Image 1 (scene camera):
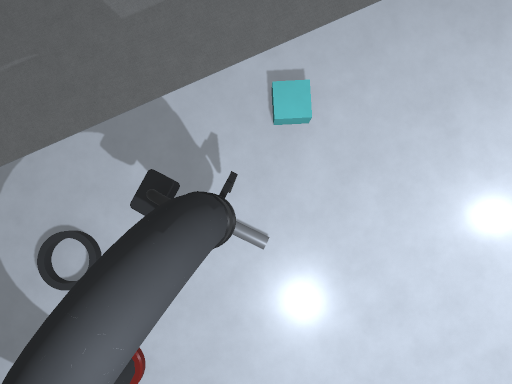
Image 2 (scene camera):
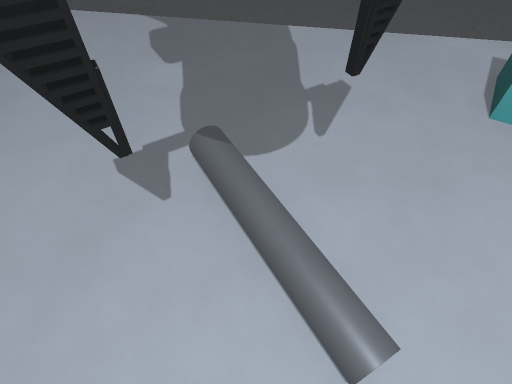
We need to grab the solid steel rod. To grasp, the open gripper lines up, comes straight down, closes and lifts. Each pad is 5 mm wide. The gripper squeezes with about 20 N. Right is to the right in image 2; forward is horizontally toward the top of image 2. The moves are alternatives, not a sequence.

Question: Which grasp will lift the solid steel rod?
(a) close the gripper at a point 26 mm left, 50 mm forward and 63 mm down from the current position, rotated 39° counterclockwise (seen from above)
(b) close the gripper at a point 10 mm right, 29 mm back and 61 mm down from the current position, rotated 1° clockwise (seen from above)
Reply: (b)

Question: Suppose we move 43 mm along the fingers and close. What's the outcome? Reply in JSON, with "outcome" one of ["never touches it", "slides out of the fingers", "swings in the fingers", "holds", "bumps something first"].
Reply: {"outcome": "never touches it"}

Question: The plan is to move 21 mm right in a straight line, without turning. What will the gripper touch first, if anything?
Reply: Nothing

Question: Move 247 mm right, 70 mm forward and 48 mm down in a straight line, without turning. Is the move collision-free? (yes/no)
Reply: no

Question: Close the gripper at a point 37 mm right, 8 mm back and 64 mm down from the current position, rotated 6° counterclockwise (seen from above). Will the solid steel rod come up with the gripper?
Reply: Yes

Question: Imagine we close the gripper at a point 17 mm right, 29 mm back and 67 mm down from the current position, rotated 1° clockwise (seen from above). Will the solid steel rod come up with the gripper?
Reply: Yes.
